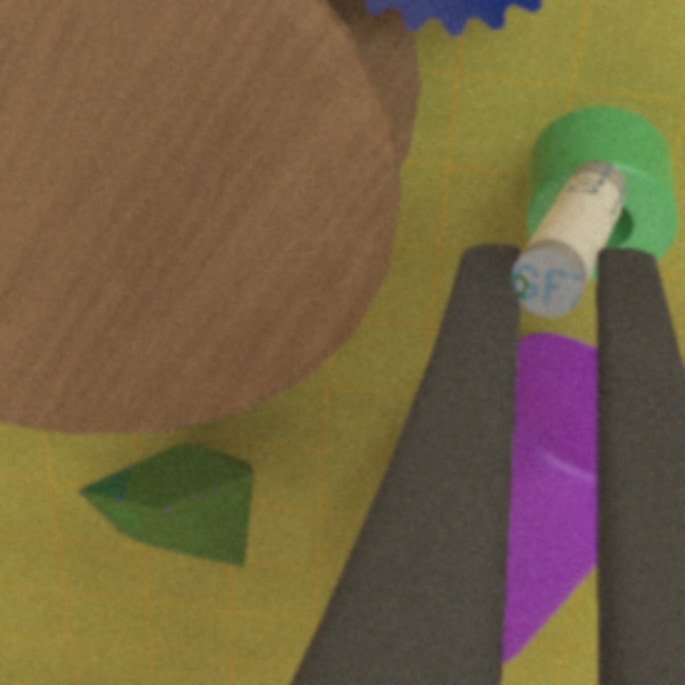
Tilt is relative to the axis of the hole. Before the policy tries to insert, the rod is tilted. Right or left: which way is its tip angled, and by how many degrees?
Right, 10 degrees
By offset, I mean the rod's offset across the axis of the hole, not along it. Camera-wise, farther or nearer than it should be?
Nearer
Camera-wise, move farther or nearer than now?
Farther
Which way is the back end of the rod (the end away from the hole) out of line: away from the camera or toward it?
Toward it
